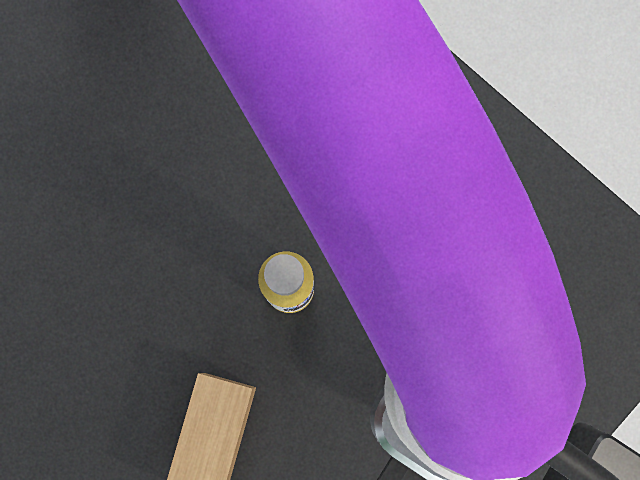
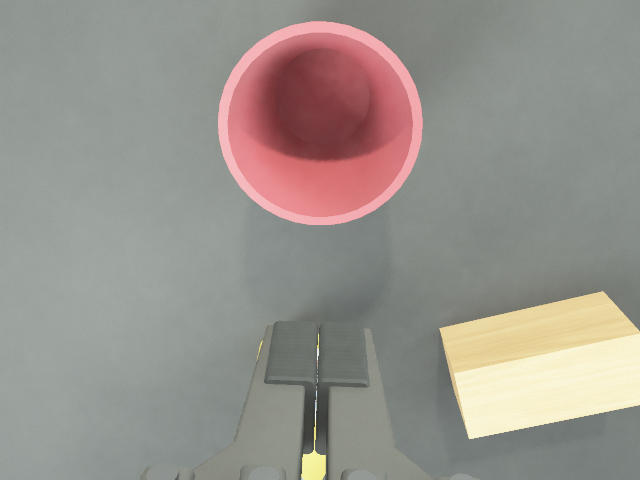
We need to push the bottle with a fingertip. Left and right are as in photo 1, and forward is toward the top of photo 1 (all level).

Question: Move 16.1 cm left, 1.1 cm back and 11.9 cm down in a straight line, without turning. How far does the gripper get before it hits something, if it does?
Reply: All the way
